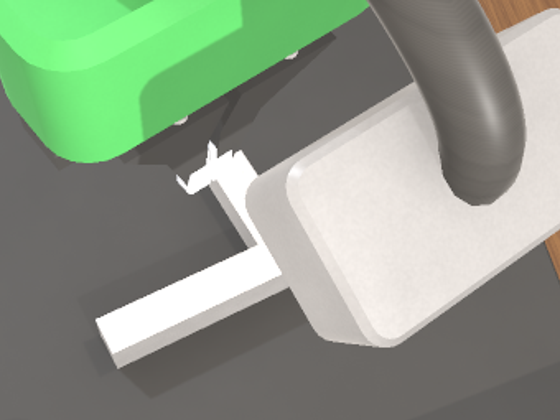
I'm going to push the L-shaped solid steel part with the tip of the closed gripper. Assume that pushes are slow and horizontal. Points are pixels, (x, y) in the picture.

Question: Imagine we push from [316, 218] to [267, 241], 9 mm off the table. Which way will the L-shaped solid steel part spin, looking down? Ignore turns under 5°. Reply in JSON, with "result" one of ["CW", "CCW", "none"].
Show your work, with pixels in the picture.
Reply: In the picture, it goes mostly left.
The center of mass is at [222, 265].
The push's line passes through the center of mass.
Pushing left, through the center of mass, slides it with almost no turn.
Answer: {"result": "none"}
